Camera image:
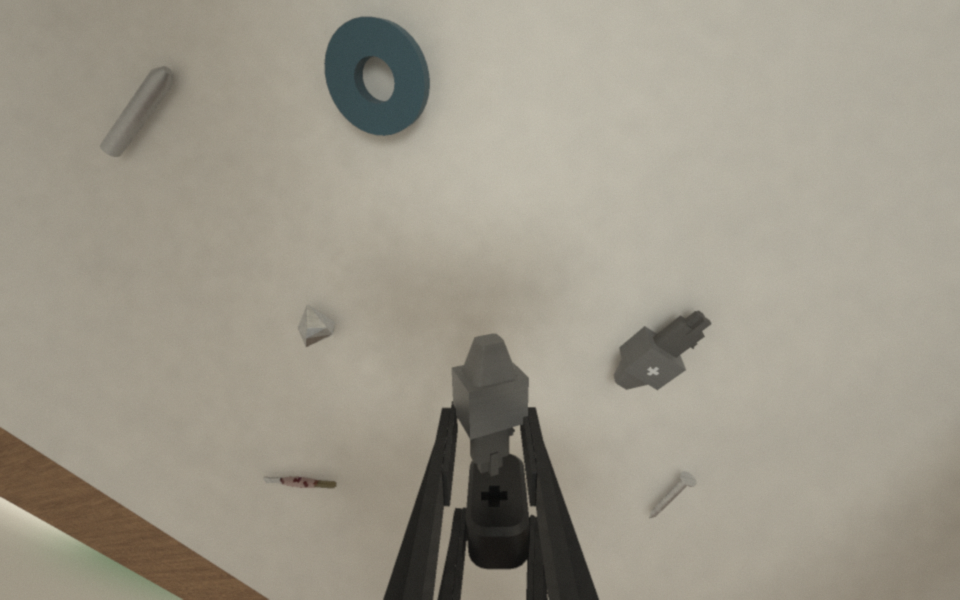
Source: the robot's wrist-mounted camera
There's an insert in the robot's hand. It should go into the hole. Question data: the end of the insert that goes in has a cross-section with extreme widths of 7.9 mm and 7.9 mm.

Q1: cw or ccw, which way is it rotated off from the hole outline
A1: ccw
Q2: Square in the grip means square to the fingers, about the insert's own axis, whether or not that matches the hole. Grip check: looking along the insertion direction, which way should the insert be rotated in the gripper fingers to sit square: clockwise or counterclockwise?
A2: Clockwise
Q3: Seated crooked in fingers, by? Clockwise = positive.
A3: -23.5°
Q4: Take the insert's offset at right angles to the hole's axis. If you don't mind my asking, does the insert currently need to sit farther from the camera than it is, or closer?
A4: closer
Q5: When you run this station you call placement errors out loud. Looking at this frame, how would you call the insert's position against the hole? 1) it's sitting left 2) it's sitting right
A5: 1
